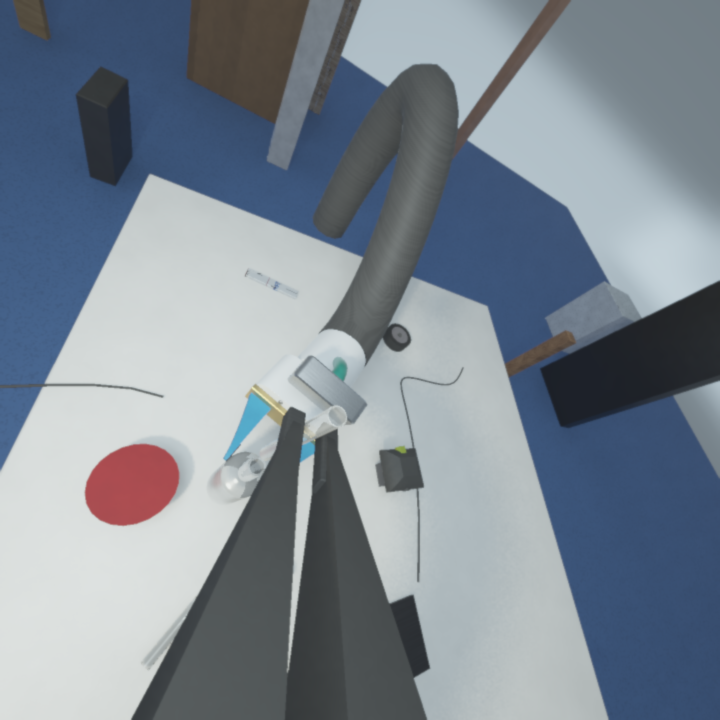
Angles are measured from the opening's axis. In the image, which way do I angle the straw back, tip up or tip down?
Tip down
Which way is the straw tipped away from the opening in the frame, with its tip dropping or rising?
rising
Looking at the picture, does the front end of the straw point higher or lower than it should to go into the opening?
higher
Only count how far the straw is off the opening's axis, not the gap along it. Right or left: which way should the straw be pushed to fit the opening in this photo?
It should be pushed to the right.
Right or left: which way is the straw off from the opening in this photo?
It's off to the left.
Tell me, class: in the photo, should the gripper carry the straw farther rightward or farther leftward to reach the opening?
It should carry it farther rightward.
